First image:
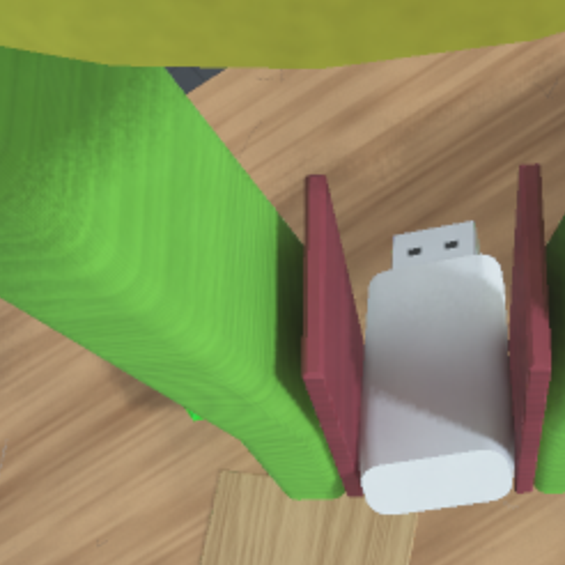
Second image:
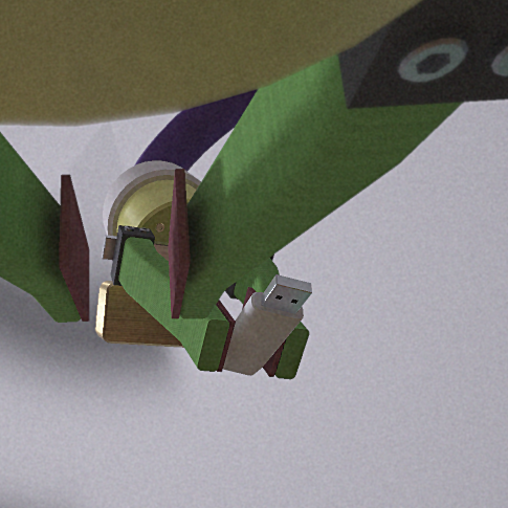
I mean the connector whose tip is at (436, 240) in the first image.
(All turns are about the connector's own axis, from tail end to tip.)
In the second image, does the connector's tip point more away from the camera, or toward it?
Toward
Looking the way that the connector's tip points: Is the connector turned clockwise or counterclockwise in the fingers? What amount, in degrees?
9° counterclockwise
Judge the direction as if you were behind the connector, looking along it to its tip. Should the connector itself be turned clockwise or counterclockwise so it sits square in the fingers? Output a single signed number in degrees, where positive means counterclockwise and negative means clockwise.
-9
